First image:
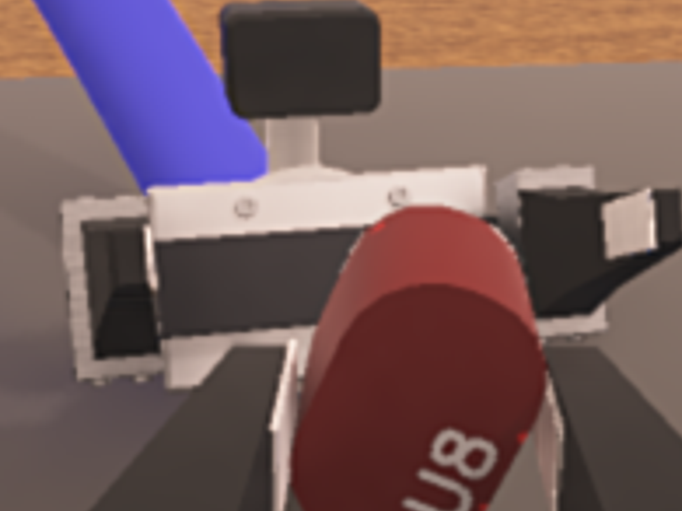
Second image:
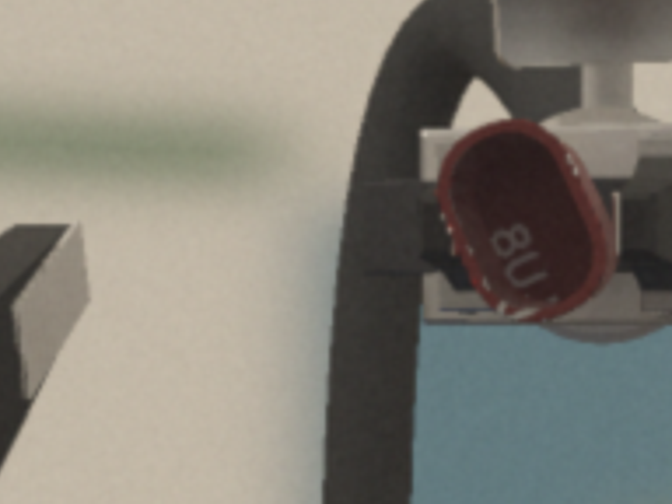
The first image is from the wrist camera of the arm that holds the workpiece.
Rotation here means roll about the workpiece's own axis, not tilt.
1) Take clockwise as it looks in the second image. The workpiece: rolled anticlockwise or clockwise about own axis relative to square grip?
Anticlockwise

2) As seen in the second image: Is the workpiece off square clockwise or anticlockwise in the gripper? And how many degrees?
Anticlockwise, 24 degrees

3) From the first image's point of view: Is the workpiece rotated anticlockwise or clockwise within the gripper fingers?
Clockwise
